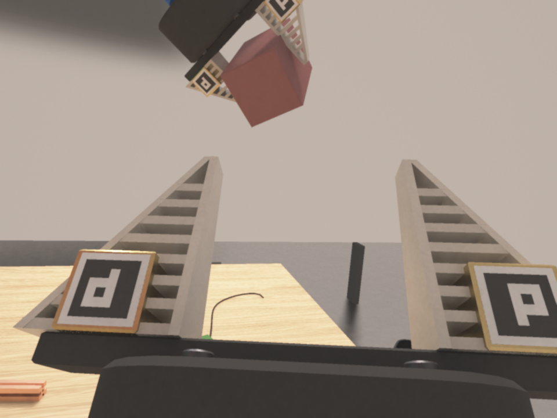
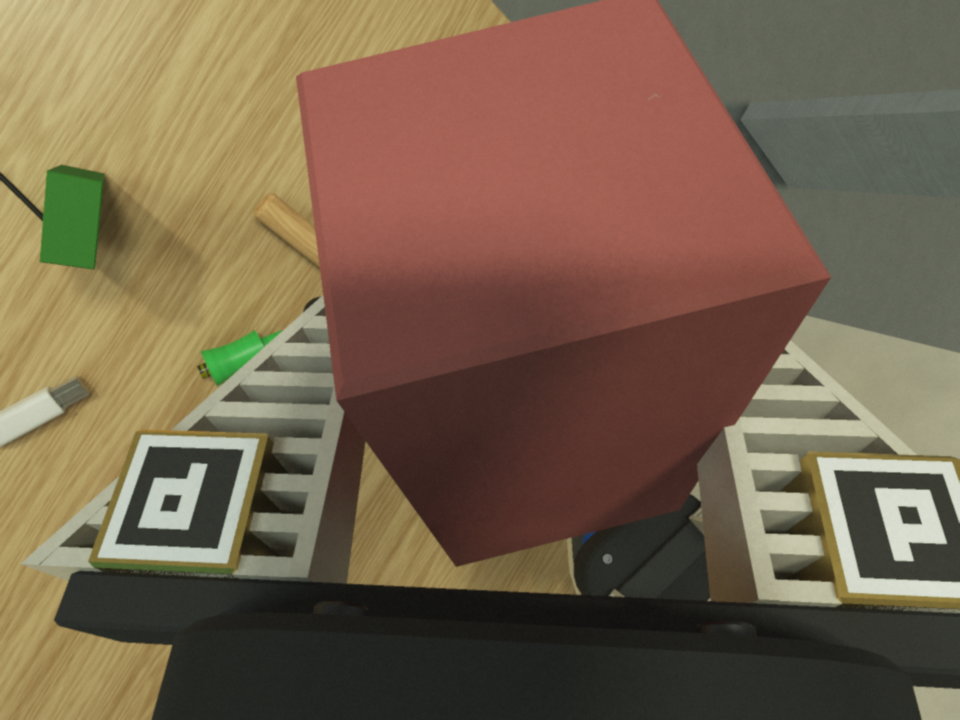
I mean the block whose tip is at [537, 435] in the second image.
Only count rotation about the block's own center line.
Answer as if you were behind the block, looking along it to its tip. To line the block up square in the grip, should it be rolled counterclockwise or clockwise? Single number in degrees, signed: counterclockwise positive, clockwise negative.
-16
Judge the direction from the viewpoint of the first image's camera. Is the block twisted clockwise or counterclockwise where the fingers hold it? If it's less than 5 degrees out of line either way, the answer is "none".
clockwise
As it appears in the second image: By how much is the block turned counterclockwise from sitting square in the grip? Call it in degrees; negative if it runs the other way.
16
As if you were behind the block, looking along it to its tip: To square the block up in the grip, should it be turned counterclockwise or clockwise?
clockwise
